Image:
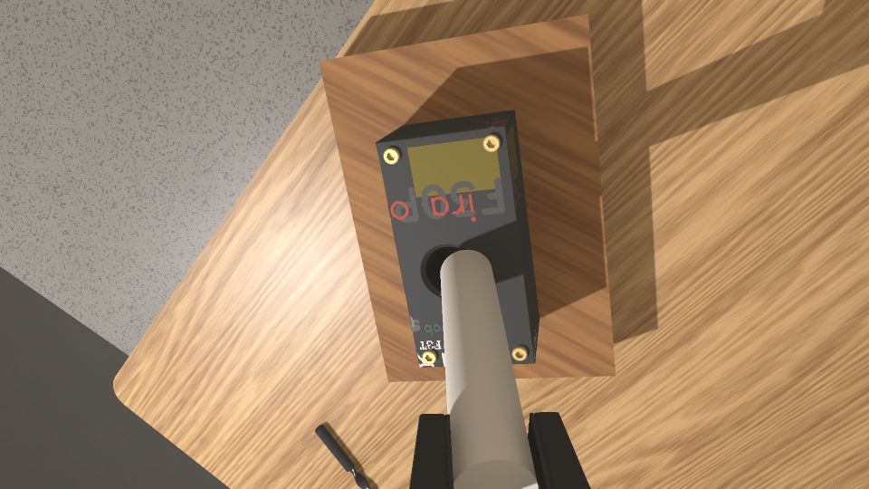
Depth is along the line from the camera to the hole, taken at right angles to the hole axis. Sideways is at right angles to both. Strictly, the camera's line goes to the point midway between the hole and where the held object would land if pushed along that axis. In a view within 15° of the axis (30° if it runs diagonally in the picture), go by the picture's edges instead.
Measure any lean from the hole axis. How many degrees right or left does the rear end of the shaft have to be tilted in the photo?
14° left.
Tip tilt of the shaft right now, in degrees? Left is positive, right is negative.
+14°
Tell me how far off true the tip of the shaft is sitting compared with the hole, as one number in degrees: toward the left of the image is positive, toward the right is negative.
14°
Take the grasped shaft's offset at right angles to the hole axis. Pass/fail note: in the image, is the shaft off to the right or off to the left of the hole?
Off to the right
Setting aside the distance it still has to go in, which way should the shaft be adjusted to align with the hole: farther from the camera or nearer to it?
Farther
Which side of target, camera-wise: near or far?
Near.
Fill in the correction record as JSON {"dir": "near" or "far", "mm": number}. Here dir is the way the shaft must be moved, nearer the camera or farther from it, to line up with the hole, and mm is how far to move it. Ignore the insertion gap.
{"dir": "far", "mm": 4}
